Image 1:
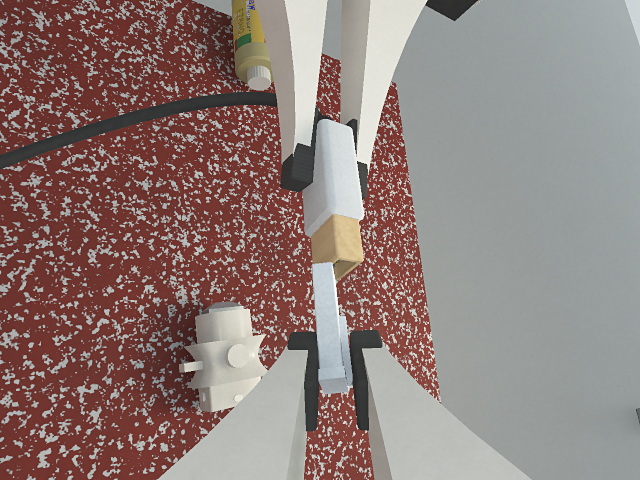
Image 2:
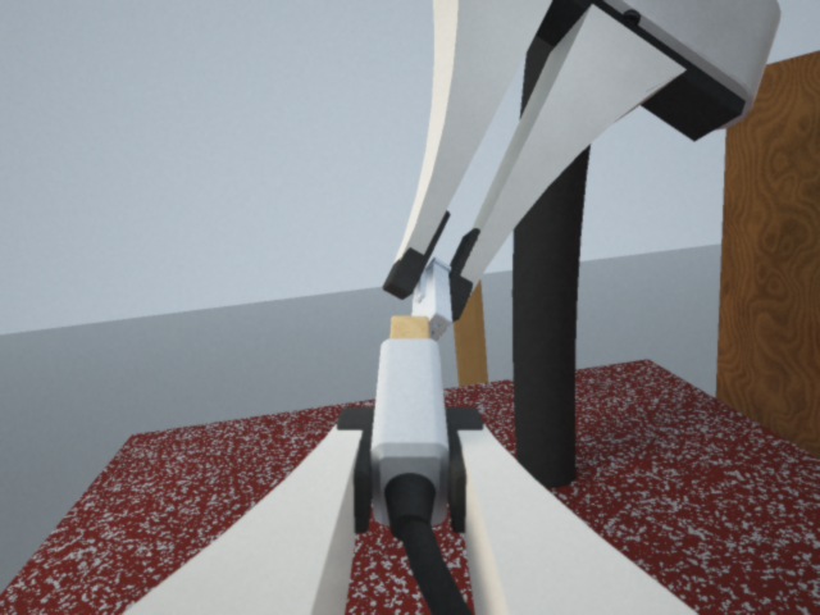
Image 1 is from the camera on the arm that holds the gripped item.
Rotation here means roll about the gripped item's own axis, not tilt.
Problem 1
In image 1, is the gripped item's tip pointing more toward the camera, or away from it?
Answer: Away
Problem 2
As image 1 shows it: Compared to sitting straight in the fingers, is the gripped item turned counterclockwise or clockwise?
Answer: Counterclockwise
